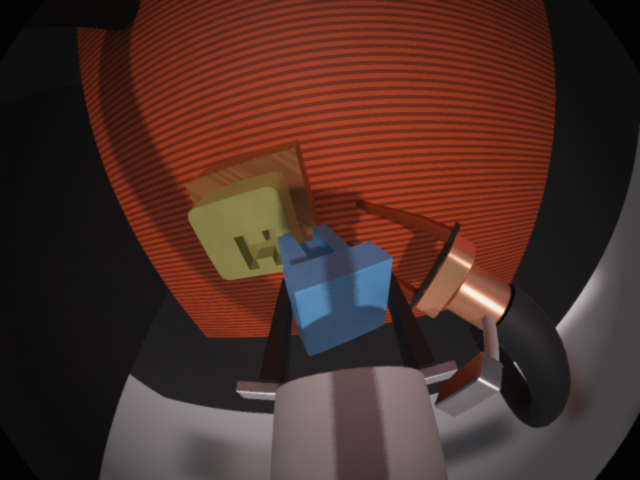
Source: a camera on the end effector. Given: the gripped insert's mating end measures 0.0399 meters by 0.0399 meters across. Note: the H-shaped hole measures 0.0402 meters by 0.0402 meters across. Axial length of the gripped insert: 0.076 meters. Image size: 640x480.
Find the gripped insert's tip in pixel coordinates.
(304, 251)

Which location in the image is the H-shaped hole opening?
(260, 250)

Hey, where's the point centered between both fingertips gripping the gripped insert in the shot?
(337, 280)

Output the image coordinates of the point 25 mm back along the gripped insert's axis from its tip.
(315, 267)

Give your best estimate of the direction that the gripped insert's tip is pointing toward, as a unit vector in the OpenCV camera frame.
[-0.37, -0.43, 0.82]

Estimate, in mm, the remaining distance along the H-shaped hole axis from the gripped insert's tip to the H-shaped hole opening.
17 mm

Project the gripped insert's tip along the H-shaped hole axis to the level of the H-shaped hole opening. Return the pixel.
(305, 240)

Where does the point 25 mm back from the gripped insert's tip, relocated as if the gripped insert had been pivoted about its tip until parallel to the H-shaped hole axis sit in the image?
(303, 271)

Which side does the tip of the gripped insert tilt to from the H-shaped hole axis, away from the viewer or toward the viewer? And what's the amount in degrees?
12 degrees away

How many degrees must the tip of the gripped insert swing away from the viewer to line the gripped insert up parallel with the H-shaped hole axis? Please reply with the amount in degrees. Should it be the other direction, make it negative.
-12

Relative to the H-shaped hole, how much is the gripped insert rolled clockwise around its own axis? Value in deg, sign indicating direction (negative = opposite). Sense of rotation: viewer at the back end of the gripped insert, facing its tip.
8

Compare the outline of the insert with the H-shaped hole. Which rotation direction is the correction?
Counterclockwise

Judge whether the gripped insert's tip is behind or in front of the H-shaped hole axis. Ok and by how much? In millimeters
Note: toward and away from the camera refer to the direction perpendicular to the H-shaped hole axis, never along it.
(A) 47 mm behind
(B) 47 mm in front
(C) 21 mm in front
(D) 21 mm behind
C

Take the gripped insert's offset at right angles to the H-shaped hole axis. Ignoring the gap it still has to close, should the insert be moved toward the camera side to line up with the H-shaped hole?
No

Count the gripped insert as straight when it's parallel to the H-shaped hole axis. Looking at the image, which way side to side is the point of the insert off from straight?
Left
